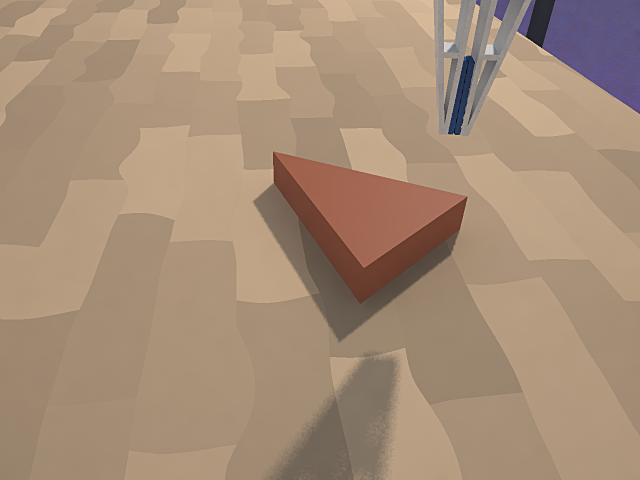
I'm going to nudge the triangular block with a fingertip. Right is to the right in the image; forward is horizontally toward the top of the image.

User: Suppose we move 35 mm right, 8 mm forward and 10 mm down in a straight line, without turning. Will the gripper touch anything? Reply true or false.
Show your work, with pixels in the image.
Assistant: Path of the gripper's tip: (452, 131) to (532, 147)
Height above the table: 56 mm to 46 mm
Nothing is in the way.
Answer: false
